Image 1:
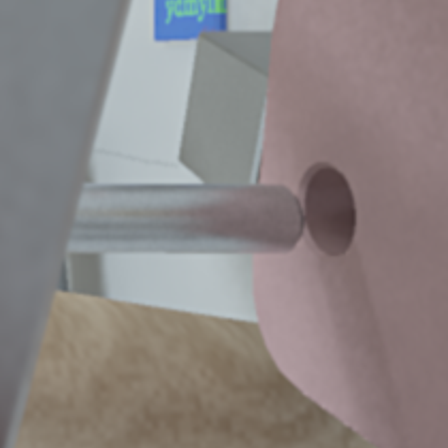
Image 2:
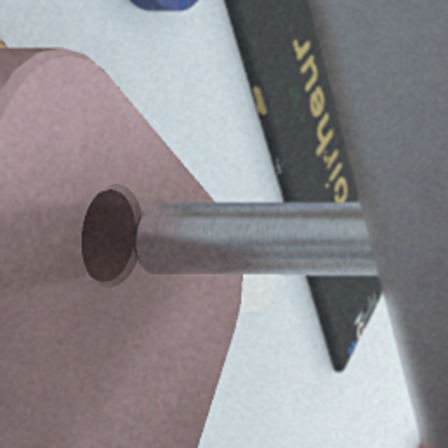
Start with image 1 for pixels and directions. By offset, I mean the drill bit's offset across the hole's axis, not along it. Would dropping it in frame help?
No
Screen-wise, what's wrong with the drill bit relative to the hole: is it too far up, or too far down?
It's too far down on the screen.
